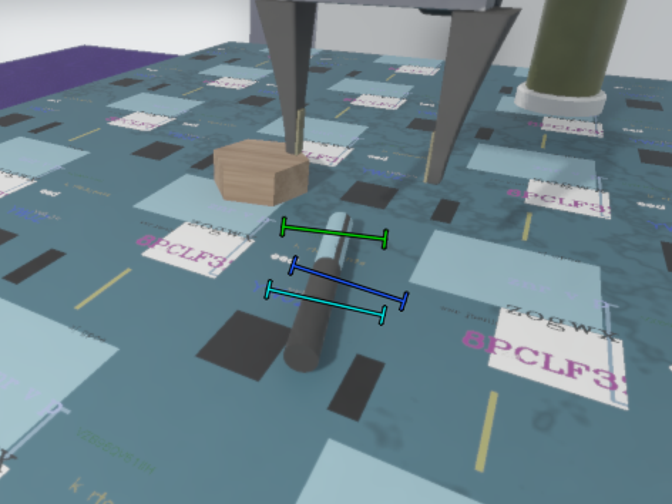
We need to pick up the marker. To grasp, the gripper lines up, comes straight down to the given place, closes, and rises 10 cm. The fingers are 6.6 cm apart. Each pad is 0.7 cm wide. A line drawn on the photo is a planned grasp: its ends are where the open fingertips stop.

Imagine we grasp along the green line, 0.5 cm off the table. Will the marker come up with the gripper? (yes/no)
yes
